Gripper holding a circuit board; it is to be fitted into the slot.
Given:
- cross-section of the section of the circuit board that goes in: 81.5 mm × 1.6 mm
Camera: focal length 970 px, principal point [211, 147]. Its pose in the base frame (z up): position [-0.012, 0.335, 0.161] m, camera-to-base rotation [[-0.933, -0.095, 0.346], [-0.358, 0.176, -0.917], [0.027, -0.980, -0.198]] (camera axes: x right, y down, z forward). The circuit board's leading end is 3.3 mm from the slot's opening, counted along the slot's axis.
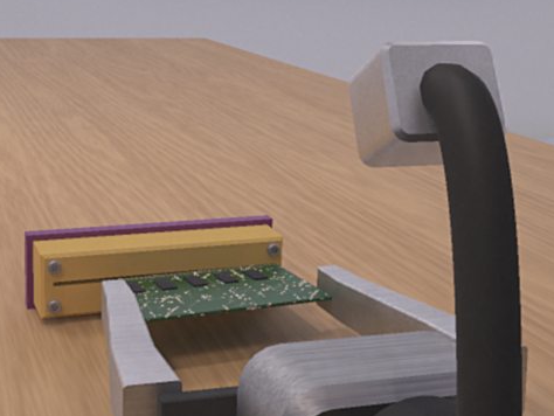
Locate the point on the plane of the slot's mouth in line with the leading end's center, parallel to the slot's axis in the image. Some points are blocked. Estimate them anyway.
[189, 270]
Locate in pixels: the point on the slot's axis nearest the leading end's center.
[146, 279]
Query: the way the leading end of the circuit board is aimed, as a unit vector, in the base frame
[0.68, -0.73, -0.05]
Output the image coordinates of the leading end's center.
[192, 272]
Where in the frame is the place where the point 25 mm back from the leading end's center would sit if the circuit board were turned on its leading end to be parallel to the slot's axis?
[210, 291]
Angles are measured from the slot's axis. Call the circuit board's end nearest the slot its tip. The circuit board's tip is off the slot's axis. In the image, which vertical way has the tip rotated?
Down
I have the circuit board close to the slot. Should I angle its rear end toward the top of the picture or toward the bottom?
Bottom
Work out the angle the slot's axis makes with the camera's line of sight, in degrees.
24
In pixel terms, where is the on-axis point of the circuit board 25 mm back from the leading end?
[213, 288]
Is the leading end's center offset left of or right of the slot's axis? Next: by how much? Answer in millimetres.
20.9 mm right
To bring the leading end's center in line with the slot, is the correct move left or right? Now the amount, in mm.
20.9 mm left
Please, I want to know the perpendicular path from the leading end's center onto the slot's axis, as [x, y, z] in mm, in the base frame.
[16.0, 13.4, -1.1]
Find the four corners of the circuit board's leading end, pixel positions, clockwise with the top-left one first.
[108, 279], [270, 263], [270, 266], [108, 283]
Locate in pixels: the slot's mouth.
[145, 276]
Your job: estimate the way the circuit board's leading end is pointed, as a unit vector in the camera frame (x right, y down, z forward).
[-0.38, -0.14, 0.91]
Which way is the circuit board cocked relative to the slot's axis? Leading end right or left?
left
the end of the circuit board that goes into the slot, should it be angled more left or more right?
right
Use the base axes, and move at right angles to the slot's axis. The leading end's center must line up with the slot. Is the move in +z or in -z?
-z
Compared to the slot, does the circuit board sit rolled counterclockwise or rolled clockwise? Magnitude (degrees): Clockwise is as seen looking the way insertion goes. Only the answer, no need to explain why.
0°
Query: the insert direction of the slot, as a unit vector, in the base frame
[0.64, -0.77, 0.00]
